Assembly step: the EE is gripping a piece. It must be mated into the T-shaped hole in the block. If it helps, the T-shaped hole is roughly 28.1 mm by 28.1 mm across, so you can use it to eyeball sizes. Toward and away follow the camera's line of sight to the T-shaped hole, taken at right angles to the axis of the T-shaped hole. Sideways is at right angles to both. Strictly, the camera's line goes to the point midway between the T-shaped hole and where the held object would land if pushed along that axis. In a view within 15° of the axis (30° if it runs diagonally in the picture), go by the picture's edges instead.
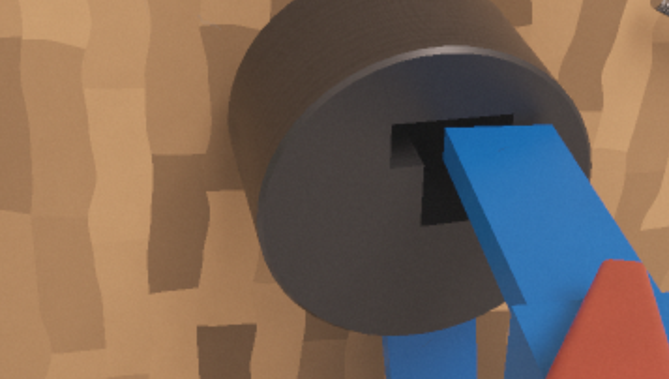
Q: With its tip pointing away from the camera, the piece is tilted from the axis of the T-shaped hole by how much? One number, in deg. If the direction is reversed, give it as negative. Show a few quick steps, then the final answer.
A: If it were straight, the piece would be seen about 39° from end-on
It's seen about 32° from end-on
Its back end leans 39 - 32 = 7° toward the camera, so its tip points away from the camera
=> 7
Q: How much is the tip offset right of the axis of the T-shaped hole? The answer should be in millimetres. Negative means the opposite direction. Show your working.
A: Tip at (494,173), T-shaped hole at (450,172)
Gap along the axis ≈ 2.1 mm
Pushed straight in, it lands at (491,168)
Its miss has a component of 37.7 px right
Scale that way ≈ 4.38 px/mm
Offset = 37.7 / 4.38 = 8.6 mm
=> 8.6
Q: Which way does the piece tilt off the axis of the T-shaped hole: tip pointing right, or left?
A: right
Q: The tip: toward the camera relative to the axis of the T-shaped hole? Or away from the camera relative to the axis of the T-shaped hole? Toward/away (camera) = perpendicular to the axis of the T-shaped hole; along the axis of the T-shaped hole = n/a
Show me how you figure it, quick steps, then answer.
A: Tip at (494,173), T-shaped hole at (450,172)
Gap along the axis ≈ 2.1 mm
Pushed straight in, it lands at (491,168)
Its miss has a component of 17.5 px away from the camera
Scale that way ≈ 3.47 px/mm
Offset = 17.5 / 3.47 = 5.0 mm
=> away
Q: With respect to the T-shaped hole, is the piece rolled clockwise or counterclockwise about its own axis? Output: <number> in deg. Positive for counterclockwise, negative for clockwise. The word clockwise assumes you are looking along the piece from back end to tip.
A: -1
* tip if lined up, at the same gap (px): (452,177)
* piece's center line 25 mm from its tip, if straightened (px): (533,236)
